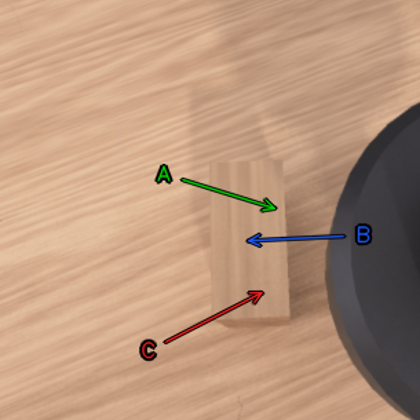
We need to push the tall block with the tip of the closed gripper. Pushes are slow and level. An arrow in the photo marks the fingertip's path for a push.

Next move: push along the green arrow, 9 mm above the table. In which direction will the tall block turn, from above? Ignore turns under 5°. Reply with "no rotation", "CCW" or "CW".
CW
